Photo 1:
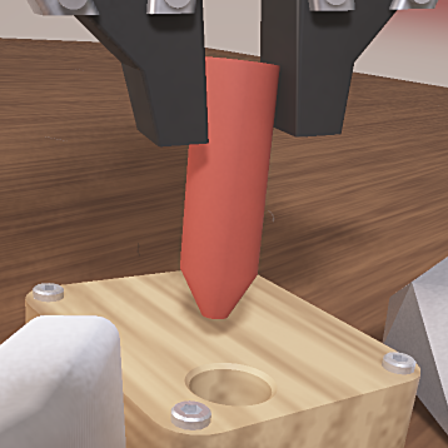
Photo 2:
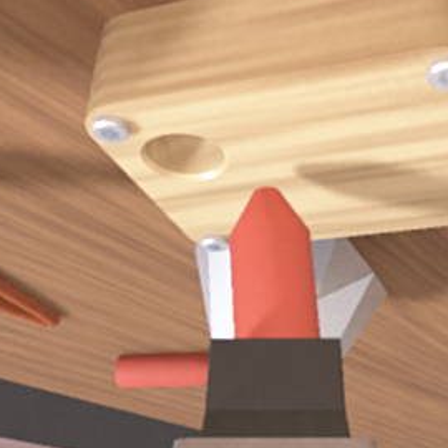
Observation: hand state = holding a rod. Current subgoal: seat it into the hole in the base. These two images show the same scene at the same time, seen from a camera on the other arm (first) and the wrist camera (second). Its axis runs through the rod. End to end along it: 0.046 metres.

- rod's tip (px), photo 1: (214, 315)
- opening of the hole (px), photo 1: (231, 383)
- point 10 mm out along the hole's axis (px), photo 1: (236, 332)
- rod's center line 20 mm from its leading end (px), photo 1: (224, 211)
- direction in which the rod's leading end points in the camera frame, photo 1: [-0.10, 0.94, 0.33]
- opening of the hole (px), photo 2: (185, 158)
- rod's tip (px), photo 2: (266, 193)
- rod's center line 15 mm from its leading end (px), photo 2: (272, 268)
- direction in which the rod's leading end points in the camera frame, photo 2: [-0.07, -0.90, 0.42]
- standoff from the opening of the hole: 7 mm
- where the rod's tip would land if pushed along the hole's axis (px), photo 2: (267, 162)
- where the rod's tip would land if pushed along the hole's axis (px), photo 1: (211, 346)

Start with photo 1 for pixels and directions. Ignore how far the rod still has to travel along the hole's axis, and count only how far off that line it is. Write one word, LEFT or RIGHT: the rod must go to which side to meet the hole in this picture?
RIGHT

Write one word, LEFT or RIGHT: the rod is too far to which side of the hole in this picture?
LEFT

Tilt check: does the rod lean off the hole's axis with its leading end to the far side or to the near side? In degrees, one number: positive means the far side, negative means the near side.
-6

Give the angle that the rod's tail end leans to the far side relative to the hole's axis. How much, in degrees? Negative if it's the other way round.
6

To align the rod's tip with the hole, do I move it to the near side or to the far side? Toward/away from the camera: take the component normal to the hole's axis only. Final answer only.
near side

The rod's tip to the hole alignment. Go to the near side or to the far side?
near side

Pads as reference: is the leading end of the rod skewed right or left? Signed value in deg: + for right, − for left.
-8
